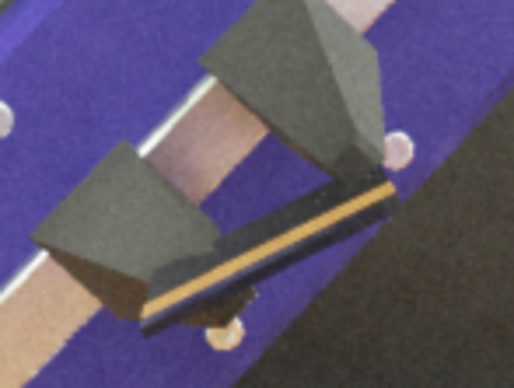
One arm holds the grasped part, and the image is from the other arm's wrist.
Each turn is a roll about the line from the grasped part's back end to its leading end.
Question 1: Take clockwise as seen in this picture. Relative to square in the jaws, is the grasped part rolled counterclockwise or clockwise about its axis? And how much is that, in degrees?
clockwise, 19°

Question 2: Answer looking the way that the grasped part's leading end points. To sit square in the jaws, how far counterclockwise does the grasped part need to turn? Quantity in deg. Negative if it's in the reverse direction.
-19

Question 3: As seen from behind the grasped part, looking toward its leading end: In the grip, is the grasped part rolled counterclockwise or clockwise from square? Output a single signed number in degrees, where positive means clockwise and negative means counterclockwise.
-19

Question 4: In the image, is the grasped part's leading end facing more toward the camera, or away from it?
toward
